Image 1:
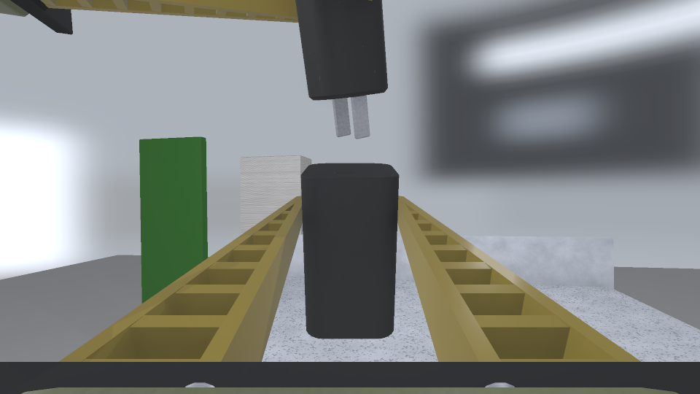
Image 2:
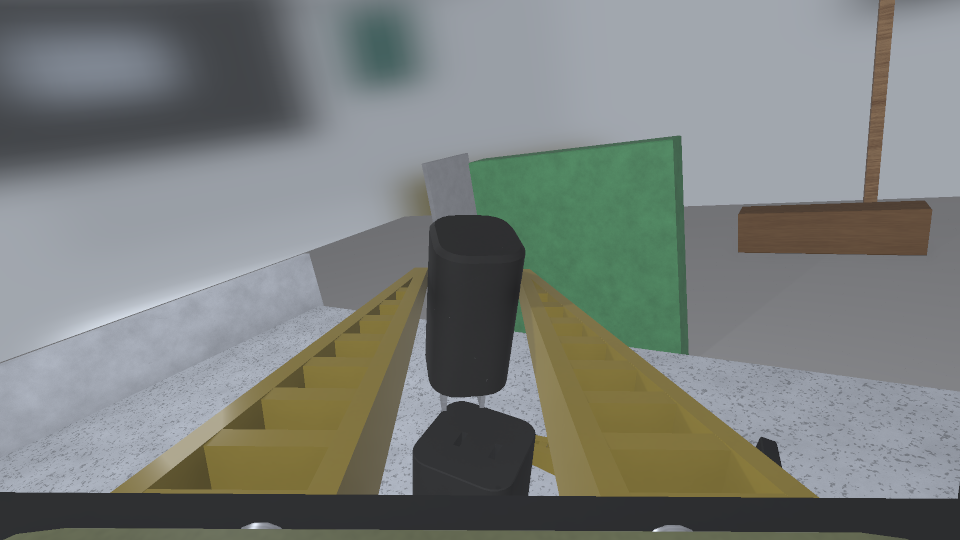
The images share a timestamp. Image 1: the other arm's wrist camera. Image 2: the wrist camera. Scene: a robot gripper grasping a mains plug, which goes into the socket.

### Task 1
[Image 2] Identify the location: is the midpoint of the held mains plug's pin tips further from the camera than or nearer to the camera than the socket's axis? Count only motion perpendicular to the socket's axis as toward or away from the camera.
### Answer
Further
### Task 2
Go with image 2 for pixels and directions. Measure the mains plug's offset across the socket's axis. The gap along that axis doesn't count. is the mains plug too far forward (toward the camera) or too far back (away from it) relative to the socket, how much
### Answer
too far back, 5.9 mm
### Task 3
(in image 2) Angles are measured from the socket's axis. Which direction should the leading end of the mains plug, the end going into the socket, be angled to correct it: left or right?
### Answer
right
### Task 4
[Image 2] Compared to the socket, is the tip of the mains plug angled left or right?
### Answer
Left.
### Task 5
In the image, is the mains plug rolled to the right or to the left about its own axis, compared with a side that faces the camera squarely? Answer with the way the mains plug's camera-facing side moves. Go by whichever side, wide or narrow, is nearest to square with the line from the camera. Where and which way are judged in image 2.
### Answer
Right
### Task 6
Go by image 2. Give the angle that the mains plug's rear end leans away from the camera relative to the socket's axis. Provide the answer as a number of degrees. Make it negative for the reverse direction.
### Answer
-7
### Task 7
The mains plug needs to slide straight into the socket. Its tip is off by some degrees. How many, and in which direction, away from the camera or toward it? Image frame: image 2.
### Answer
7 degrees, away from the camera.
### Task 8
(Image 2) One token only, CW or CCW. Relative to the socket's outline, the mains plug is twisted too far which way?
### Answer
CCW
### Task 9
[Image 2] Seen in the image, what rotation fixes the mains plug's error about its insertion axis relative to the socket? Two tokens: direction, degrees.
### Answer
clockwise 35
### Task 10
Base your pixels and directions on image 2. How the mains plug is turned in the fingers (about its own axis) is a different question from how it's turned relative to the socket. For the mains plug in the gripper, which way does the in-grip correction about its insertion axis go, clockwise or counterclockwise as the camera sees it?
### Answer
clockwise
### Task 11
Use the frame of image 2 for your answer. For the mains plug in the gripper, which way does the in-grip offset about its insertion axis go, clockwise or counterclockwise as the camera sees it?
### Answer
counterclockwise
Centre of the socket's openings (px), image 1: (345, 170)
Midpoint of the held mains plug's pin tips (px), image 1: (352, 136)
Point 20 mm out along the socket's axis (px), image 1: (344, 116)
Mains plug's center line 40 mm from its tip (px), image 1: (341, 26)
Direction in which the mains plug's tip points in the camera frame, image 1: [0.11, 0.94, 0.31]
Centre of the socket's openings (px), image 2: (477, 445)
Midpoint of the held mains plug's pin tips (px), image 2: (461, 403)
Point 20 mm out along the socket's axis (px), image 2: (480, 395)
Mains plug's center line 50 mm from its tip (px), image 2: (472, 275)
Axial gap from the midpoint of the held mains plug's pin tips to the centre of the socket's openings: 12.0 mm
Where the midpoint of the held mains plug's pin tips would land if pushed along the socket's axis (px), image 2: (460, 431)
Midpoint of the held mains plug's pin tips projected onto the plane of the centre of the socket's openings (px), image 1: (352, 166)
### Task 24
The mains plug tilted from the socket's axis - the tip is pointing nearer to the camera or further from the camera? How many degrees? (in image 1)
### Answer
Further, 5 degrees
